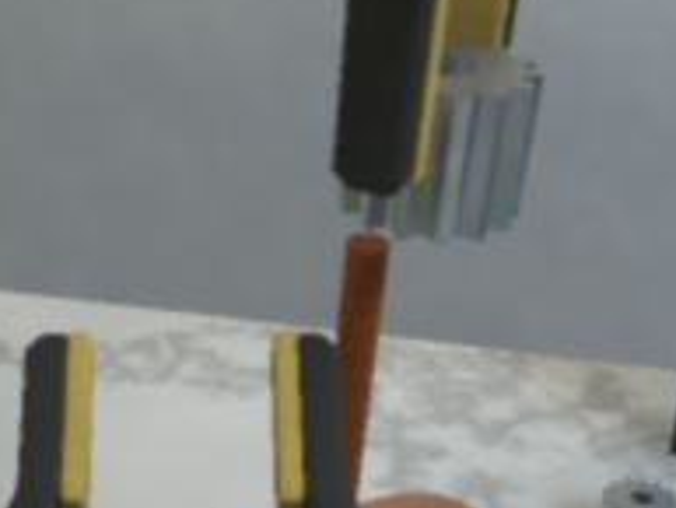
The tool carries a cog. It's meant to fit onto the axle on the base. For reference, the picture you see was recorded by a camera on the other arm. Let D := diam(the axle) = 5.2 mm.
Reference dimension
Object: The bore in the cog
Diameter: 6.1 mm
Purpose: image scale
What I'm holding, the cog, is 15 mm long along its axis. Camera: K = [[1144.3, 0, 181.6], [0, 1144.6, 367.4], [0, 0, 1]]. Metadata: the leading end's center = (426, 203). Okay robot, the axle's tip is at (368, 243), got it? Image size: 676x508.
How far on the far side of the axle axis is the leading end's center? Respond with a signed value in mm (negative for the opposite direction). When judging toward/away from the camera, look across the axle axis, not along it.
-4.4
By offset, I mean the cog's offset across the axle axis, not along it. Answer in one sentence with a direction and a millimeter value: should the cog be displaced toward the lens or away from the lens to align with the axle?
It should be displaced 4.4 mm away from the lens.
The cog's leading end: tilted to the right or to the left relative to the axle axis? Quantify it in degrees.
0 degrees
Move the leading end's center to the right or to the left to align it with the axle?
left
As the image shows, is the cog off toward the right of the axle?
Yes
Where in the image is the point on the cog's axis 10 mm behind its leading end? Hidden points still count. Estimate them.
(438, 115)
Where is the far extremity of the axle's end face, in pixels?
(369, 232)
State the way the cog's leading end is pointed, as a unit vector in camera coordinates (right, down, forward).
[-0.01, 0.83, 0.56]
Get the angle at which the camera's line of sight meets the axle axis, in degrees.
61
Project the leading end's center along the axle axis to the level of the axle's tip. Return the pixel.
(416, 267)
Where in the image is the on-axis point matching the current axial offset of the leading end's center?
(375, 180)
